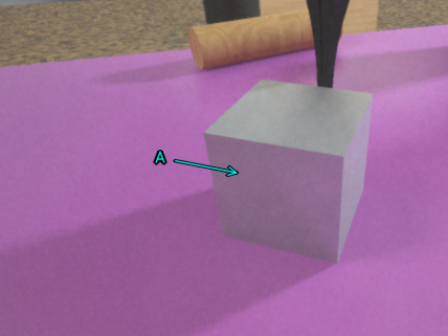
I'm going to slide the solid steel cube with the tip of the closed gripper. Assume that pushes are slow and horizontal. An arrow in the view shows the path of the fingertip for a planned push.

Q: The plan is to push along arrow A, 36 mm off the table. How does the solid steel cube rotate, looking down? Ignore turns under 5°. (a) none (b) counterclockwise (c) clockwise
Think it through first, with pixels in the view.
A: The push goes from [174, 160] to [236, 172].
In the view, it goes mostly right.
The center of mass is at [297, 165]. Projected to the push's height, it's at [296, 154].
The push's line passes below the center of mass.
Pushing right, below the center of mass, turns it counterclockwise.
Answer: b
